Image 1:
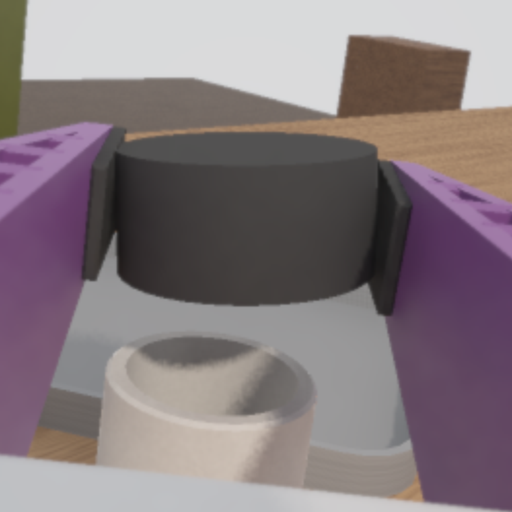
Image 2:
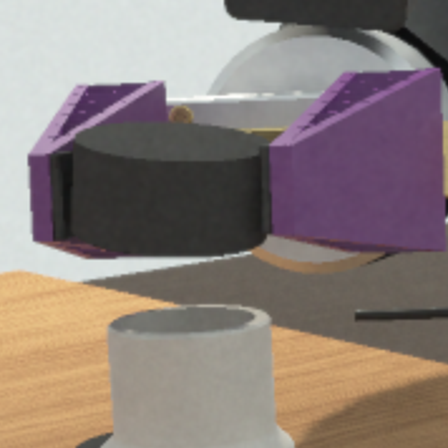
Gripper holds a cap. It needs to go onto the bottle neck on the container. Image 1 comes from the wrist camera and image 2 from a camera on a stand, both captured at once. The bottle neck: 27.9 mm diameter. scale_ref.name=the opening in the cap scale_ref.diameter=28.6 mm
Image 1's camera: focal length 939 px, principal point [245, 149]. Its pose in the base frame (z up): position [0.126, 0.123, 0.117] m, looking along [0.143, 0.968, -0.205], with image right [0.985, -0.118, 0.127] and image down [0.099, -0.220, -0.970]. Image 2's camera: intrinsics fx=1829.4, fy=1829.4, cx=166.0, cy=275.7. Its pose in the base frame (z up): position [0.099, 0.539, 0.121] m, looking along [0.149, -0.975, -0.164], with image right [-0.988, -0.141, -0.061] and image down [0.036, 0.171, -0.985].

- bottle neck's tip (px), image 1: [212, 372]
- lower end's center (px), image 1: [245, 268]
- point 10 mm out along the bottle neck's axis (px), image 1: [222, 302]
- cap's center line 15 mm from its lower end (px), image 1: [246, 153]
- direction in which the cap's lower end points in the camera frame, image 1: [0.00, 0.99, 0.13]
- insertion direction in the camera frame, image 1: [-0.13, 0.97, 0.21]
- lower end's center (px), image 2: [168, 233]
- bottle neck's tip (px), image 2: [188, 319]
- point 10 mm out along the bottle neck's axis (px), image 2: [184, 261]
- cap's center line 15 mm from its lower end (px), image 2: [172, 146]
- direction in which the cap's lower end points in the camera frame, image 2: [-0.04, 0.96, 0.27]
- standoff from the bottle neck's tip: 14.9 mm
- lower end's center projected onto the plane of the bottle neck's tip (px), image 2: [174, 320]
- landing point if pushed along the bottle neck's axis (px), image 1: [231, 375]

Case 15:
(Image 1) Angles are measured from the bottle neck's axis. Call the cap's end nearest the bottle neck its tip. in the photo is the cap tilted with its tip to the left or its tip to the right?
right

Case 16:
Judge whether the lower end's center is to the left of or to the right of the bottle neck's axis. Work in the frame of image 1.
right

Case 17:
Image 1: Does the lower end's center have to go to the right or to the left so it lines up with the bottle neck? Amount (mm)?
left, 2.5 mm

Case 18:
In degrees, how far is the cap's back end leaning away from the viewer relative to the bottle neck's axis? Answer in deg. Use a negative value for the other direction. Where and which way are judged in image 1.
+4

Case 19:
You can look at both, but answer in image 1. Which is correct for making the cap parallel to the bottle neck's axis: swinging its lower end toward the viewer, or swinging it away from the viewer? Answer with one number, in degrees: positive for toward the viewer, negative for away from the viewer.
-4

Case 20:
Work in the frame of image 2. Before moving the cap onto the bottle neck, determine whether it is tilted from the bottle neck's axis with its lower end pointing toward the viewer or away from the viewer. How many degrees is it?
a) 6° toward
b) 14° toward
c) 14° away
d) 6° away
d

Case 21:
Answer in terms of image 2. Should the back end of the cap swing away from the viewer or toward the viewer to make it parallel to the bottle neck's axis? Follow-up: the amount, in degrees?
away, 6°

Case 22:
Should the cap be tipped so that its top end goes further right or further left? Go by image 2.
left

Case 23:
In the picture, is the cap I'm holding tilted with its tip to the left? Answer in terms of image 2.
Yes
